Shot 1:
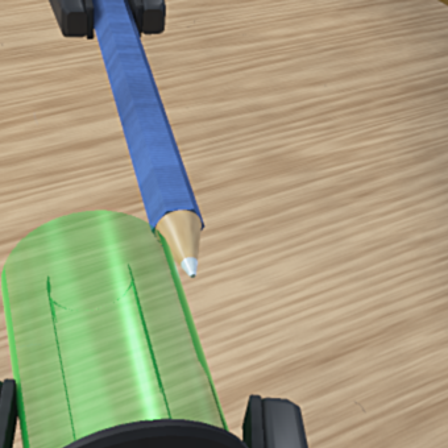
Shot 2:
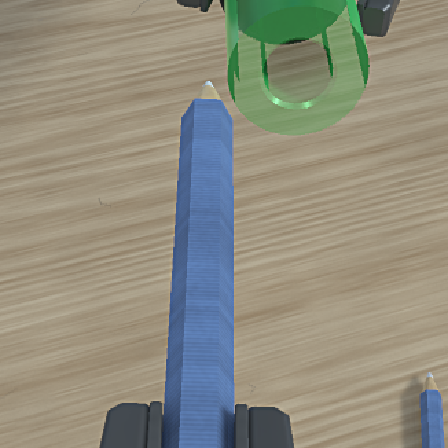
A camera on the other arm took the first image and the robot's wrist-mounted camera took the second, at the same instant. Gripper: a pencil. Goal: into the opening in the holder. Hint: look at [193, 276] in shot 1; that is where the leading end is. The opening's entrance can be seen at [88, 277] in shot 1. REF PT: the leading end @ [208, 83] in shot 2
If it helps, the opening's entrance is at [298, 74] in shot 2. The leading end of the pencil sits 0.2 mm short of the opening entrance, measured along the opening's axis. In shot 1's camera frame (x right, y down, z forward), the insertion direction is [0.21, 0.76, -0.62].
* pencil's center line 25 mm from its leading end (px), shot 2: [205, 178]
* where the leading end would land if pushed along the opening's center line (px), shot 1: [193, 276]
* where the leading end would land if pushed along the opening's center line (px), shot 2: [208, 82]
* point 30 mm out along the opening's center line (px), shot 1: [58, 142]

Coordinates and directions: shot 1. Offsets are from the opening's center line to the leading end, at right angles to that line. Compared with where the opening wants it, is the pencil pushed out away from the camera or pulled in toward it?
Pushed out

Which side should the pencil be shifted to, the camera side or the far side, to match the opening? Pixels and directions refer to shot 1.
The camera side, 5.4 mm.
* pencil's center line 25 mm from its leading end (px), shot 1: [158, 166]

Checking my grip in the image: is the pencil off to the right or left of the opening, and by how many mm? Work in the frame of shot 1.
Right, 13.7 mm

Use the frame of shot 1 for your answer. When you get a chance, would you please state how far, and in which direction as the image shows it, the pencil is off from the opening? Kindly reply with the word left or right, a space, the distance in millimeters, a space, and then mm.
right 13.7 mm

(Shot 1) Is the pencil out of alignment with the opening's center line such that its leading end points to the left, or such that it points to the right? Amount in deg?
1 degree left

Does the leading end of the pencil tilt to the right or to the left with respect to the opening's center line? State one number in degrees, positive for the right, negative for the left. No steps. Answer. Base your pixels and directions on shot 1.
-1
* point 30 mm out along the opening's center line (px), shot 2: [313, 188]

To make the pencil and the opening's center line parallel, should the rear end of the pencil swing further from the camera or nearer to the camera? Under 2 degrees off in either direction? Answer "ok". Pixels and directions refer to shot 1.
ok

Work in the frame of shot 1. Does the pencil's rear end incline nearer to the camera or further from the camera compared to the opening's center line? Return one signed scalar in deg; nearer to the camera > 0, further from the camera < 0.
-1
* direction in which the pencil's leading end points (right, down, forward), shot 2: [0.00, -0.77, 0.64]
